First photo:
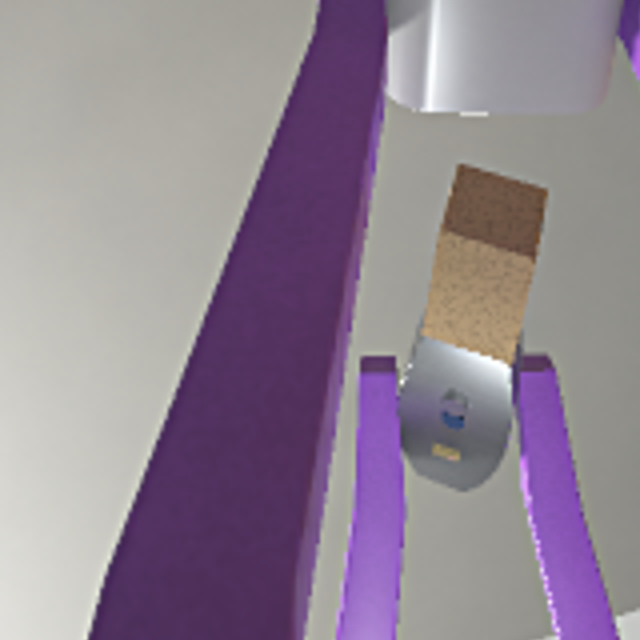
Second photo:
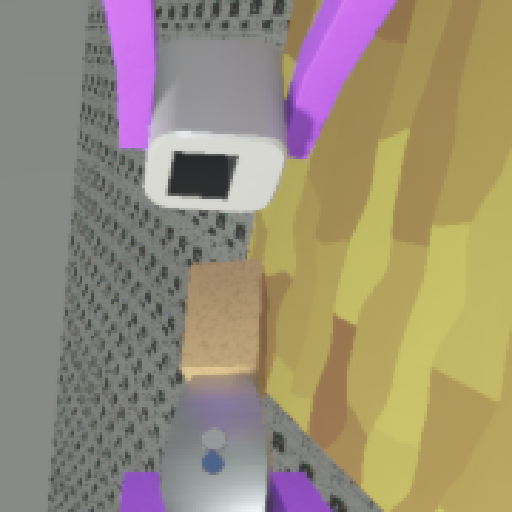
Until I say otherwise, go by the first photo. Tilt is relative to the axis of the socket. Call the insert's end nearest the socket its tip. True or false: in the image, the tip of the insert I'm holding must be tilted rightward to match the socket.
False

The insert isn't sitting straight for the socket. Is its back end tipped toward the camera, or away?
Away

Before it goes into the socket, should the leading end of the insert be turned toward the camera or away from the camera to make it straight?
away

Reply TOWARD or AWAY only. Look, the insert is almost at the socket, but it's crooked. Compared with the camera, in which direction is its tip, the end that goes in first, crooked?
TOWARD

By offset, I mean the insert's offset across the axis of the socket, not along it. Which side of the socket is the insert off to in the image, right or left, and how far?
Right, 5.8 mm

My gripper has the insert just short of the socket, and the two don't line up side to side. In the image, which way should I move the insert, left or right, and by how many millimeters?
Left, 5.8 mm

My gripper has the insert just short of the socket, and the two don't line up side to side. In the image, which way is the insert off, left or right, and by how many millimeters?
Right, 5.8 mm
